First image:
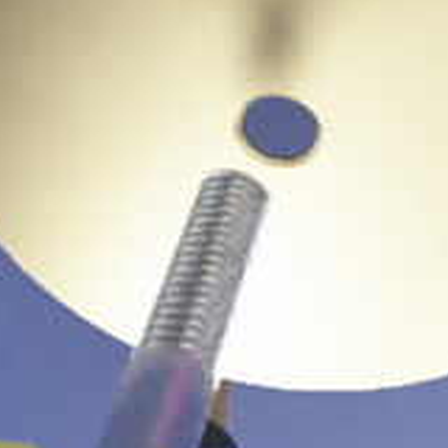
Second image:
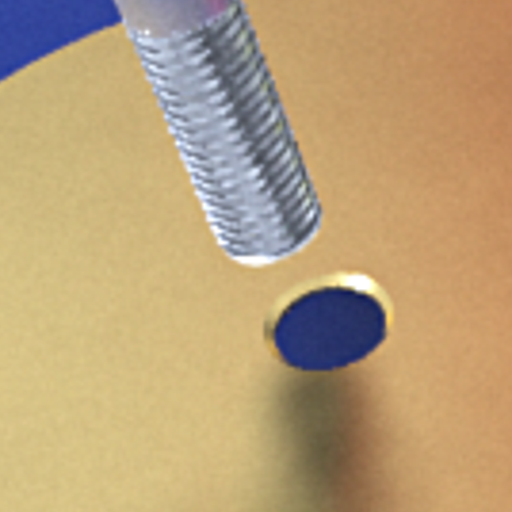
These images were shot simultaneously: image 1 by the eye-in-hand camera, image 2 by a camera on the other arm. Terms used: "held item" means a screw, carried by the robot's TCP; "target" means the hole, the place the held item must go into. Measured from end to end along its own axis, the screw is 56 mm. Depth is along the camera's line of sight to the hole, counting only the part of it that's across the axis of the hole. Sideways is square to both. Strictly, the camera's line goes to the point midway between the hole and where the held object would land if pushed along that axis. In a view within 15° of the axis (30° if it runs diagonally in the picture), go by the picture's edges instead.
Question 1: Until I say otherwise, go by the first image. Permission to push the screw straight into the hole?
No. Swing the screw's tail end 3 degrees right and 5 degrees toward the camera, pivoting on its leading end. Move the screw 3.0 mm right and 2.3 mm toward the camera. Then push it straight in.
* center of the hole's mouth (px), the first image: (278, 132)
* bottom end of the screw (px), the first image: (236, 194)
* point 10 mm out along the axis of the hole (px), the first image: (265, 179)
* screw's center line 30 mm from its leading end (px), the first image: (170, 382)
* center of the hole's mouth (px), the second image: (328, 321)
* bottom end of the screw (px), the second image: (272, 228)
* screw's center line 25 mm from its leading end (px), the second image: (192, 32)
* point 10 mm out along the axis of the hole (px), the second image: (310, 251)
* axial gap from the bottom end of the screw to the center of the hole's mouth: 11.8 mm
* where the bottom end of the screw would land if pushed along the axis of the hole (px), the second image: (294, 311)
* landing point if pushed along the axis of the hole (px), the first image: (253, 139)
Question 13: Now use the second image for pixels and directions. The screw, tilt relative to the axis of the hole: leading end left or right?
right
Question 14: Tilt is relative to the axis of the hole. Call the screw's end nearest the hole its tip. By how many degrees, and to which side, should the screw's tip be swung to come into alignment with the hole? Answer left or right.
5 degrees, left
